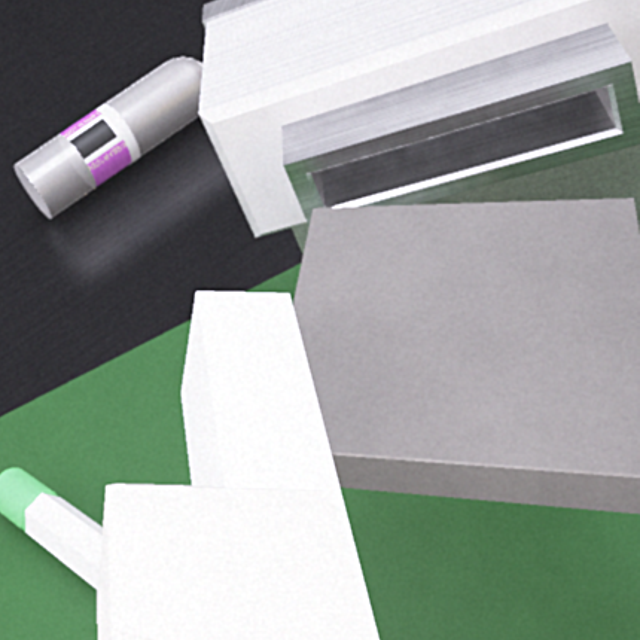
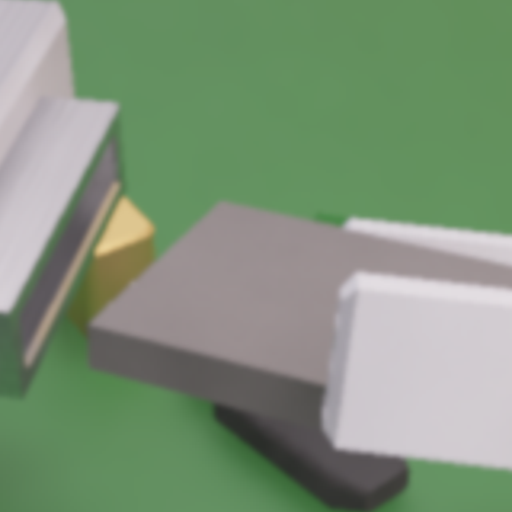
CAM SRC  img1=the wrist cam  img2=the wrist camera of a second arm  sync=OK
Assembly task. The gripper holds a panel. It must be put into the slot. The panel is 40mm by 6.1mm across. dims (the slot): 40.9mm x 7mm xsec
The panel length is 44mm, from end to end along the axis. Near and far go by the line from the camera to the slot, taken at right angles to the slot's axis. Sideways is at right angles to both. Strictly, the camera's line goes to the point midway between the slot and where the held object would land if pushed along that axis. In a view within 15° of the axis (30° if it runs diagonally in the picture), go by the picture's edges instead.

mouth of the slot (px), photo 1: (457, 154)
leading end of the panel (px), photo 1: (464, 220)
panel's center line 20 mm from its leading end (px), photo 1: (460, 321)
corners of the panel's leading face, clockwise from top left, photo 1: (313, 207), (633, 197), (631, 234), (319, 239)
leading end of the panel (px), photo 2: (158, 279)
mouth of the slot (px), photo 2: (73, 244)
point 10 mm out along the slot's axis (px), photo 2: (145, 253)
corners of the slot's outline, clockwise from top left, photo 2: (114, 138), (118, 183), (28, 363), (20, 317)
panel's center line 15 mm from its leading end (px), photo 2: (262, 304)
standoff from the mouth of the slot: 12 mm
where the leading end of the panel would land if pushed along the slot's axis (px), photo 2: (72, 269)
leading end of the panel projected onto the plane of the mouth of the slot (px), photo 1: (450, 171)
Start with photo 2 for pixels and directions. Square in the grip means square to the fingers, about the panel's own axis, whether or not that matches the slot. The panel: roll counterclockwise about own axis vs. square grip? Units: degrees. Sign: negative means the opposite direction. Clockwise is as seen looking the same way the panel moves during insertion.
19
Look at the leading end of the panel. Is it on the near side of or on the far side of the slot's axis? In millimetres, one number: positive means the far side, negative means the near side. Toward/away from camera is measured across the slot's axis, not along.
0
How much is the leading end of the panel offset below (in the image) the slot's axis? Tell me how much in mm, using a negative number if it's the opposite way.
3
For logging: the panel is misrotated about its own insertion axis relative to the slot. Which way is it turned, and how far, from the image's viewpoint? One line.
clockwise 10 degrees
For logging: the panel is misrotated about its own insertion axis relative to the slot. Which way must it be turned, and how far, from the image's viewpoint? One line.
counterclockwise 10 degrees
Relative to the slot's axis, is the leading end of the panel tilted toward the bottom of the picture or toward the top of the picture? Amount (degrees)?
6° up
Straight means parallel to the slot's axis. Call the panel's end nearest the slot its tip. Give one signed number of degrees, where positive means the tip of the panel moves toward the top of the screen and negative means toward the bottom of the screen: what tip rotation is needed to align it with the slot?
-6
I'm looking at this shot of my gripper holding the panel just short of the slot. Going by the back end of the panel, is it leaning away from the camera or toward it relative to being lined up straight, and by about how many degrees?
Toward the camera, 8°
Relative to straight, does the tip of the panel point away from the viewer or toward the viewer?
away
